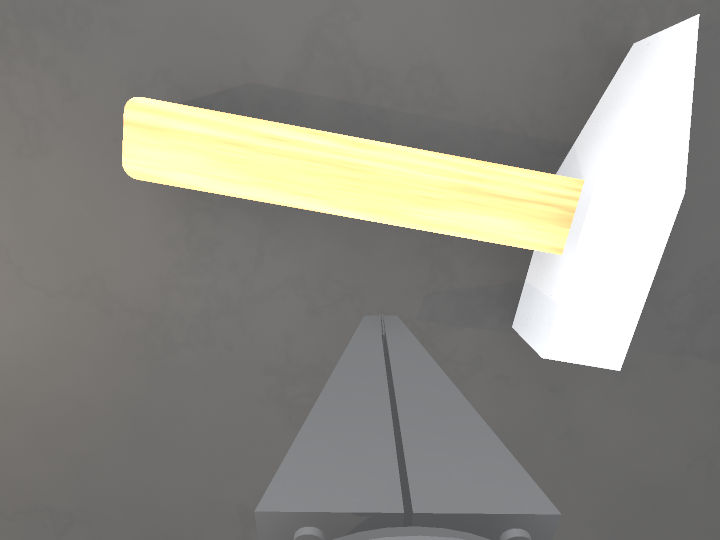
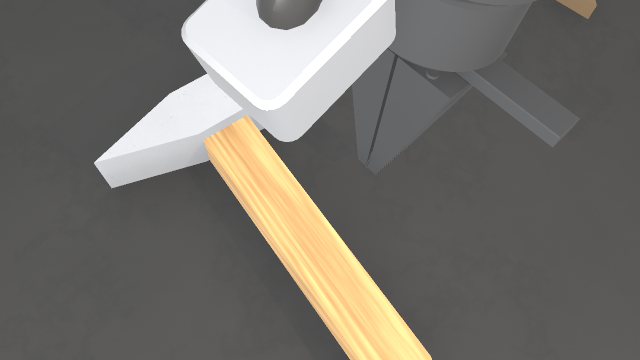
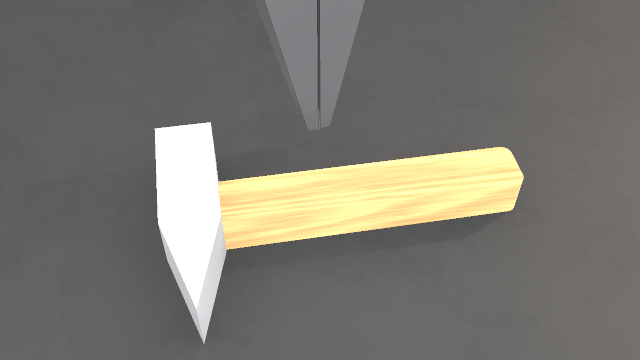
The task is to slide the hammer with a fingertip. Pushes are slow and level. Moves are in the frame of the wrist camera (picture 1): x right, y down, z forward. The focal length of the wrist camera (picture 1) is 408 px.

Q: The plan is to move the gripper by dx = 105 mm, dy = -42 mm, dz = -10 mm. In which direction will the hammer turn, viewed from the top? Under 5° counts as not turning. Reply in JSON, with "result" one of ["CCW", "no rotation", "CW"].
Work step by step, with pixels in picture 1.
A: The push goes from [380, 326] to [663, 216].
In picture 1, it goes mostly right.
The center of mass is at [578, 229].
The push's line passes below the center of mass.
Pushing right, below the center of mass, turns it counterclockwise.
Answer: {"result": "CCW"}
